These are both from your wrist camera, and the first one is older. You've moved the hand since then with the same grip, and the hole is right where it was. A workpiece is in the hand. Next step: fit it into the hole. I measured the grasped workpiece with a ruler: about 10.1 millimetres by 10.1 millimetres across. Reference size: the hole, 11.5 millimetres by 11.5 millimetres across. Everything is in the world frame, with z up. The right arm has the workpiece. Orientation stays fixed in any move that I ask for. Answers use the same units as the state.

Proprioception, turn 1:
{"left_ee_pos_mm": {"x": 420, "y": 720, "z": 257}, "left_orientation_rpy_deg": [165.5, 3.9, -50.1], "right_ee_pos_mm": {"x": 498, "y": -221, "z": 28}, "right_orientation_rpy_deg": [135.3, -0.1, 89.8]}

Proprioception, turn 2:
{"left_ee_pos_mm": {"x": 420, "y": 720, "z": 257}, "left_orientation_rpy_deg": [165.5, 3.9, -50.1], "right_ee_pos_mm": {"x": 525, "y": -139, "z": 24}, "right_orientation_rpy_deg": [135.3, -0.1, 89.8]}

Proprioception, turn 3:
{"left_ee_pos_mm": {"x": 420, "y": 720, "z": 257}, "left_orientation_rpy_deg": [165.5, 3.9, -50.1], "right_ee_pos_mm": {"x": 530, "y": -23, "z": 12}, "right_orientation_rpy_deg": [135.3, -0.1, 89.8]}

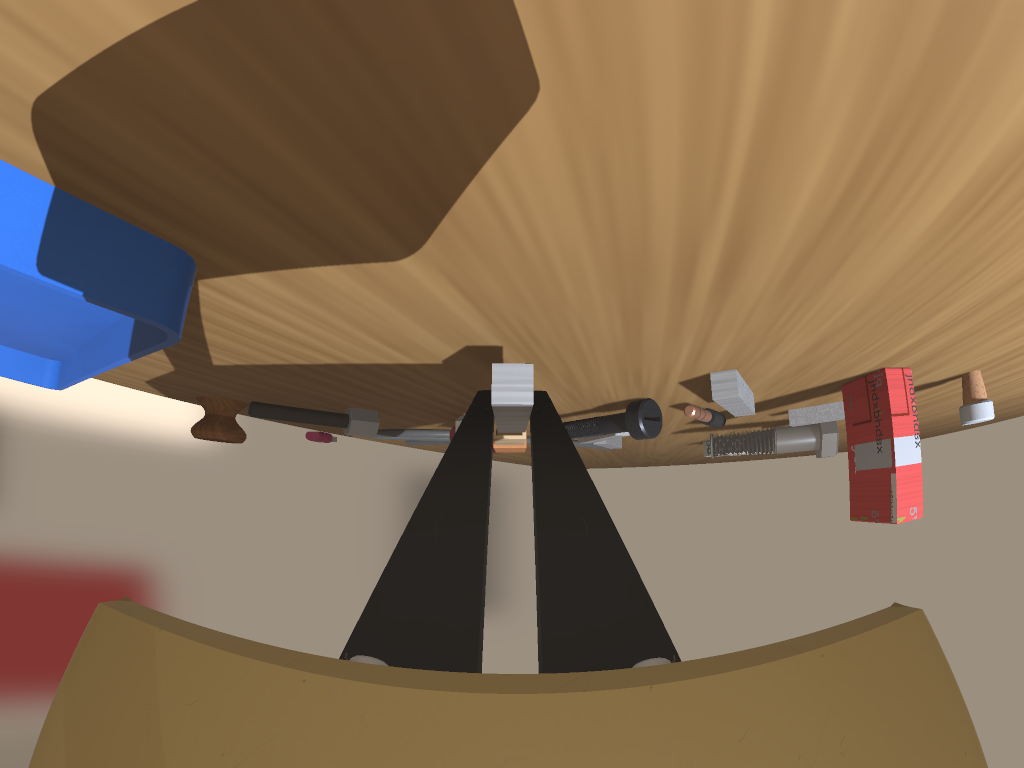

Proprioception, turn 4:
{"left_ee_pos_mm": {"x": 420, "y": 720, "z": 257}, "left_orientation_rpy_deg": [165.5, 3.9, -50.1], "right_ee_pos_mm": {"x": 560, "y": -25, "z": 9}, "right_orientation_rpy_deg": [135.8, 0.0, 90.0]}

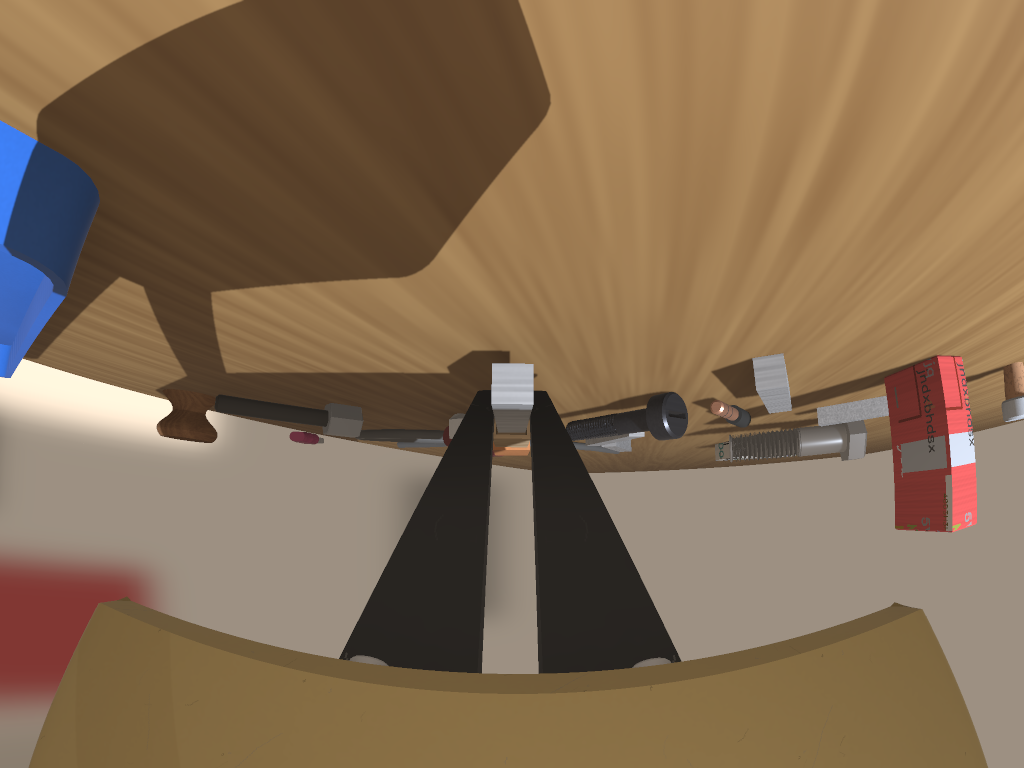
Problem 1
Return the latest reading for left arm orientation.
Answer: [165.5, 3.9, -50.1]

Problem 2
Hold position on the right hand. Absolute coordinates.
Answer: {"x": 560, "y": -25, "z": 9}
